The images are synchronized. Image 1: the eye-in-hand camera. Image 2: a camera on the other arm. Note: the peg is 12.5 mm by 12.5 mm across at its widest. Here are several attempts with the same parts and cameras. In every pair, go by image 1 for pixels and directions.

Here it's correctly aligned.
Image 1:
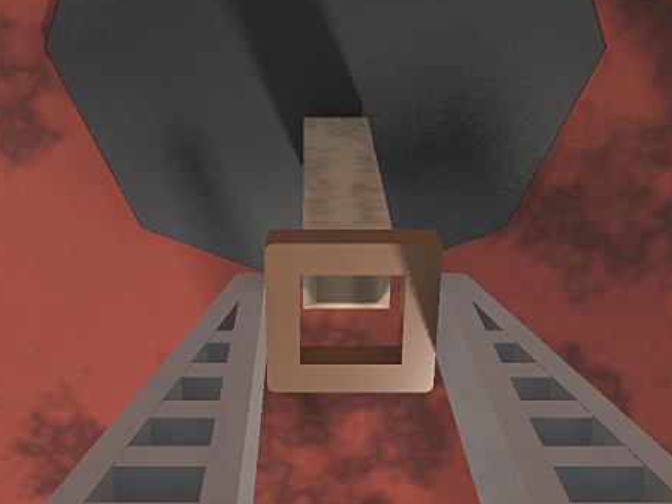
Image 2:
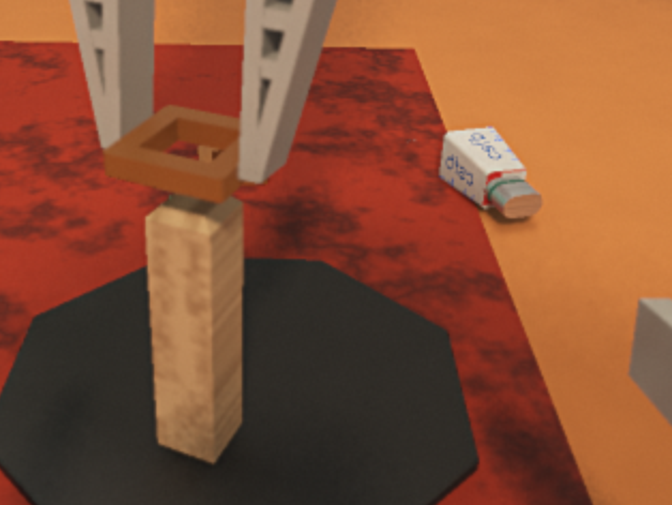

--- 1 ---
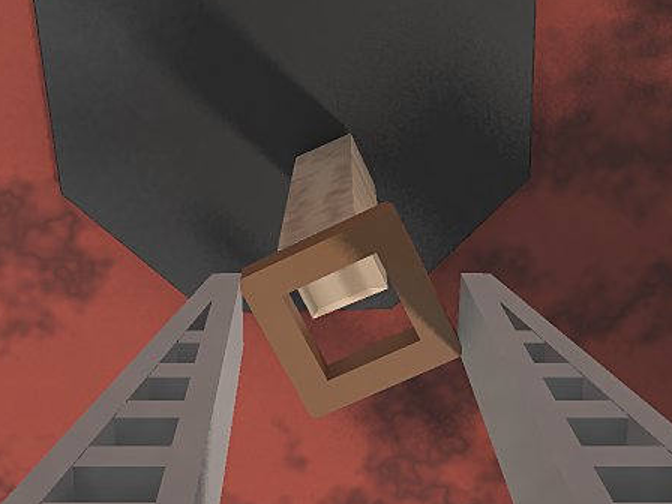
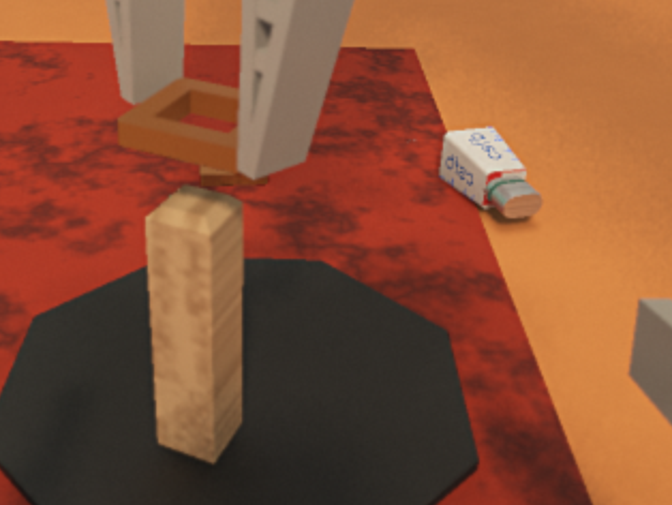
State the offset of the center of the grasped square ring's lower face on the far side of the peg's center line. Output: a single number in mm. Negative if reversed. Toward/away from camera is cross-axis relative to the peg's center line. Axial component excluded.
-1.3
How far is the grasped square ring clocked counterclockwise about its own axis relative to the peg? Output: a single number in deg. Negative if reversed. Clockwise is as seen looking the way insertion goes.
+1
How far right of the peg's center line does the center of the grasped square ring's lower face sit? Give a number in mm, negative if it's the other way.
+2.5
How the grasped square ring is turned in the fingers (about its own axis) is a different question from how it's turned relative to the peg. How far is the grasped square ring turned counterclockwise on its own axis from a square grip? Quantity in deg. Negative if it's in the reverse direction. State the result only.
+27

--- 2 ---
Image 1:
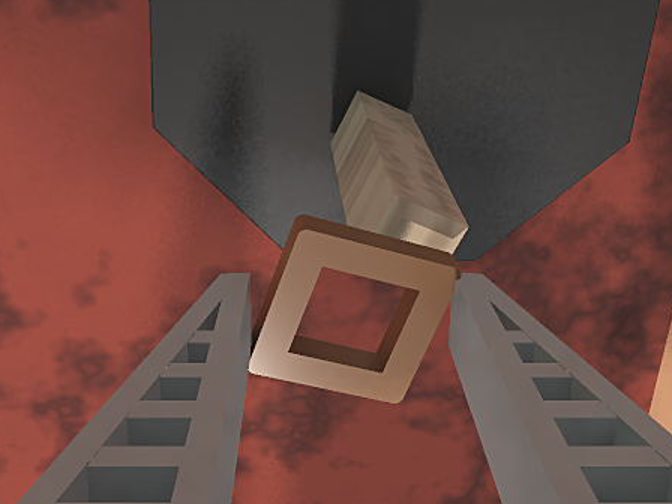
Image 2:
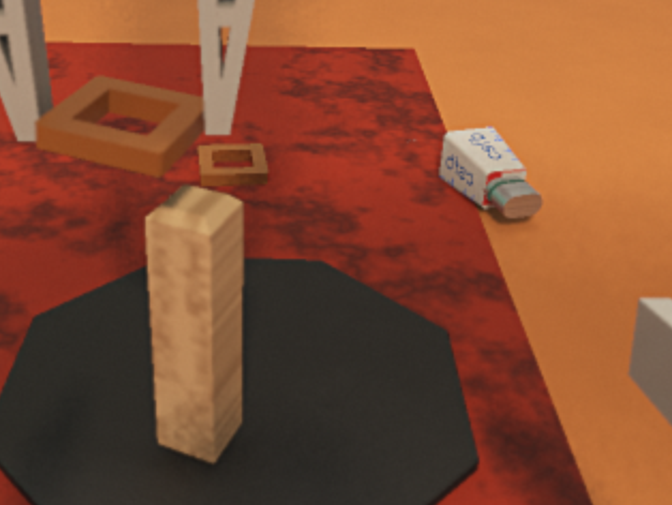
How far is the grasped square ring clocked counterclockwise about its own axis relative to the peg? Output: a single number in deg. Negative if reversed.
+6
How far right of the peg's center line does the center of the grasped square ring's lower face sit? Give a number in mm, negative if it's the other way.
-10.6
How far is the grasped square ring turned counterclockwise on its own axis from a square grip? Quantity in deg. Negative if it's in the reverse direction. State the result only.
-19

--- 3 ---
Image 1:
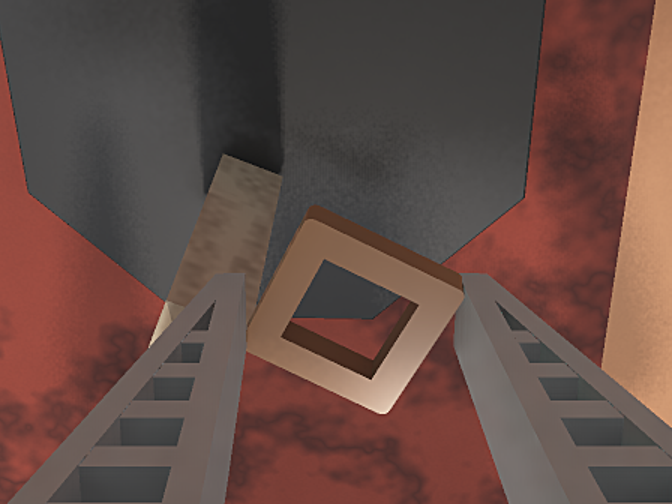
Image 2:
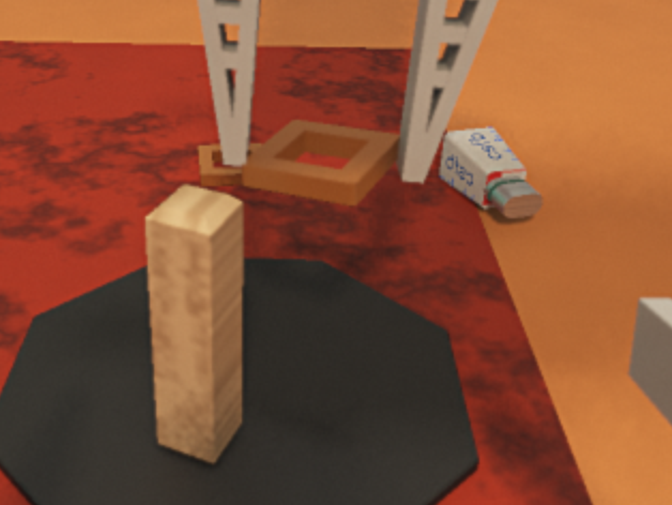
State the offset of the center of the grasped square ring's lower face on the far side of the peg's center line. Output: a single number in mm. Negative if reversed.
-14.1
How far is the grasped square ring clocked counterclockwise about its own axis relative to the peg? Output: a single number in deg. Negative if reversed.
-3
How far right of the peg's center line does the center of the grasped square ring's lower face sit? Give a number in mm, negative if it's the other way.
+20.1
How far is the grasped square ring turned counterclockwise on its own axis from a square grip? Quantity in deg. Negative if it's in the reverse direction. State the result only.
-25

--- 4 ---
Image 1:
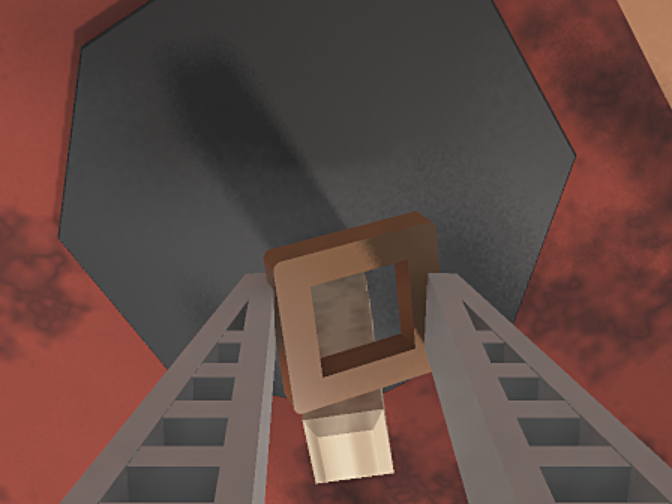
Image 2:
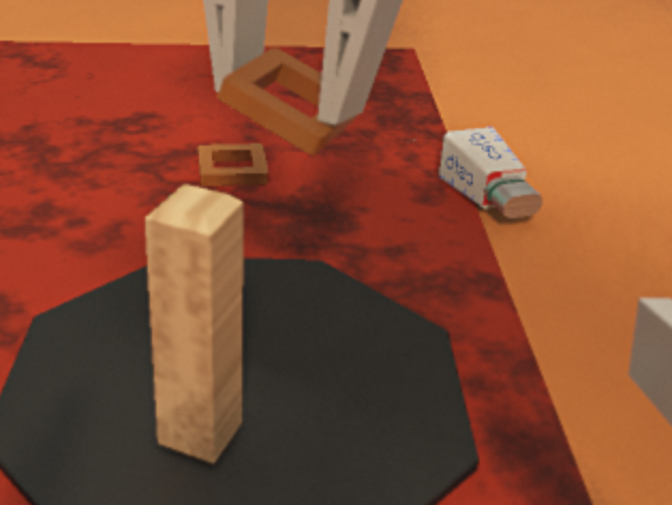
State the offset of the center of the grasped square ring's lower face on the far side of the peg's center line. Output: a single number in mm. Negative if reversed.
-30.6
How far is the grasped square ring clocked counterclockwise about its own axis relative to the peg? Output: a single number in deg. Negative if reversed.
-3
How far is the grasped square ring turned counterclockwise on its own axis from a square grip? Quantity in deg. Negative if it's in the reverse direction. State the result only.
+7

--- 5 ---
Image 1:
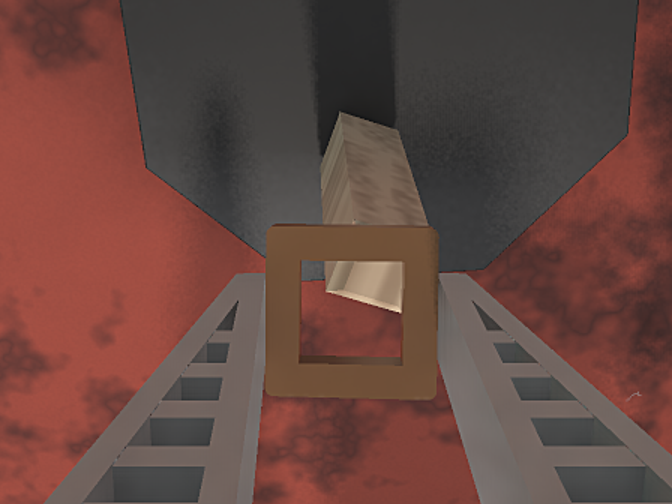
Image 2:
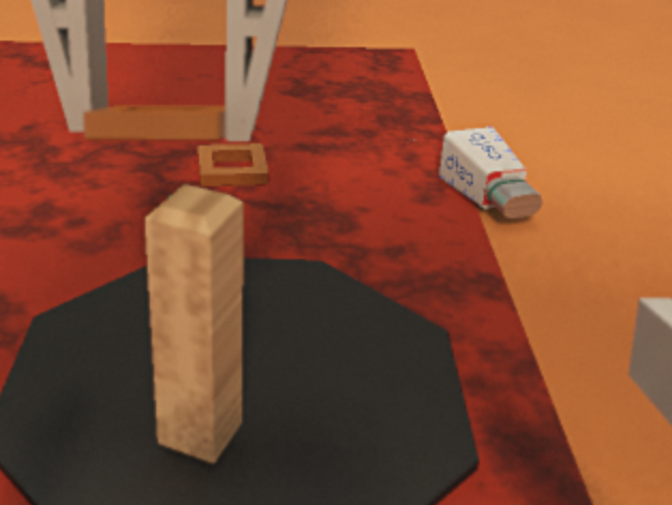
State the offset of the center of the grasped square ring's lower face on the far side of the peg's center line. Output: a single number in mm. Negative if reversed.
-2.0
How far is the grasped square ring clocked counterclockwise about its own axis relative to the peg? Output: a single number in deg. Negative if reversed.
+18
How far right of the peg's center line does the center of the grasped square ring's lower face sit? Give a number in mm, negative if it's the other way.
-4.7
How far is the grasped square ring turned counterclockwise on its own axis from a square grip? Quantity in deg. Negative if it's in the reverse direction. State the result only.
-1
